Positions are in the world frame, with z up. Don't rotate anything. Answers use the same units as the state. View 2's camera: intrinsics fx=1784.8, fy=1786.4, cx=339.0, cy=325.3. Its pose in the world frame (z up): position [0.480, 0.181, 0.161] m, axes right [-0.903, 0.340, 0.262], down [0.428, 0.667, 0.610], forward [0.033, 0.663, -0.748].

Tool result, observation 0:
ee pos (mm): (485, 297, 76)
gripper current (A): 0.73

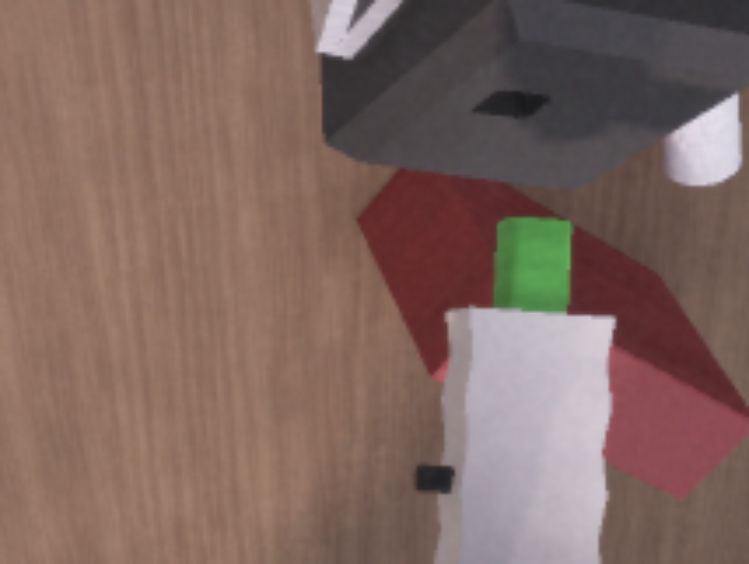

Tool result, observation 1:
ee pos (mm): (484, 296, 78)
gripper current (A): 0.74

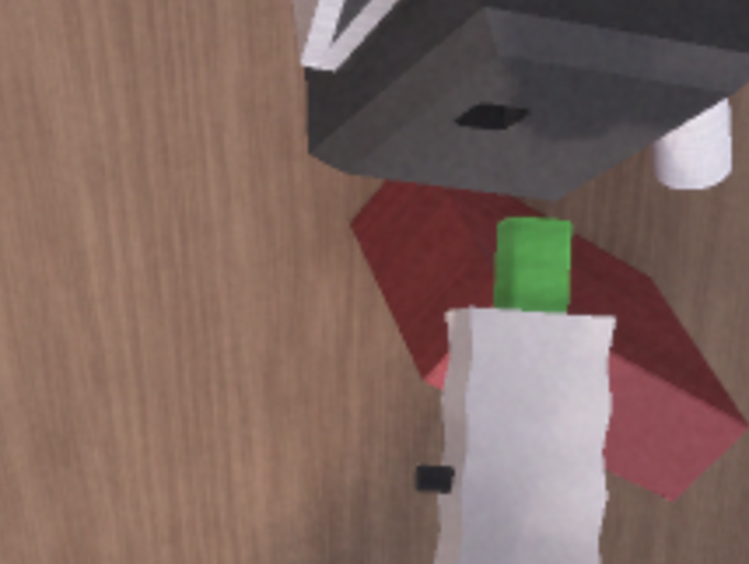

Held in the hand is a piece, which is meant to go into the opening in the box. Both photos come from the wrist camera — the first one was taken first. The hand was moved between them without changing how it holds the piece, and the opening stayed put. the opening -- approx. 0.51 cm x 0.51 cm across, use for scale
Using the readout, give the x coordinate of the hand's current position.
484
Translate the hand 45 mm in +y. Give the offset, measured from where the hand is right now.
(0, 45, 0)
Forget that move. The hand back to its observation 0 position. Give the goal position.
(485, 297, 76)
